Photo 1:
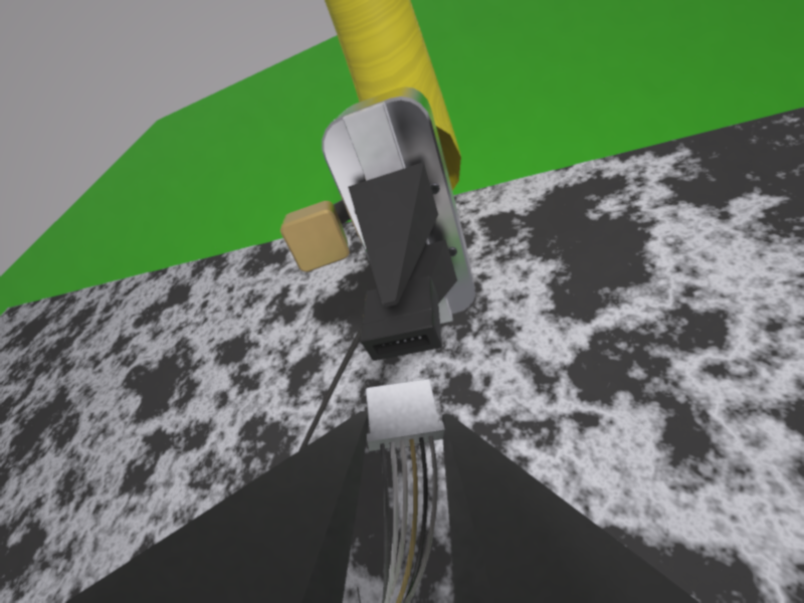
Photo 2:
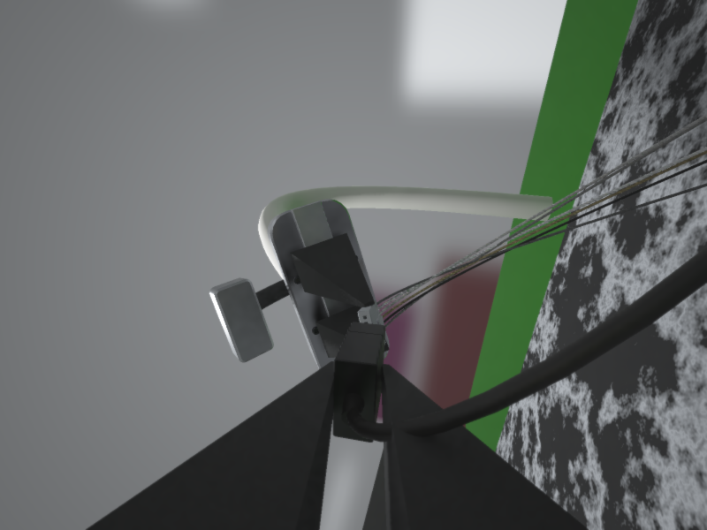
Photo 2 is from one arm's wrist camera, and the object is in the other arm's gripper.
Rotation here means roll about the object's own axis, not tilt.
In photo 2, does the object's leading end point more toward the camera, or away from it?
toward
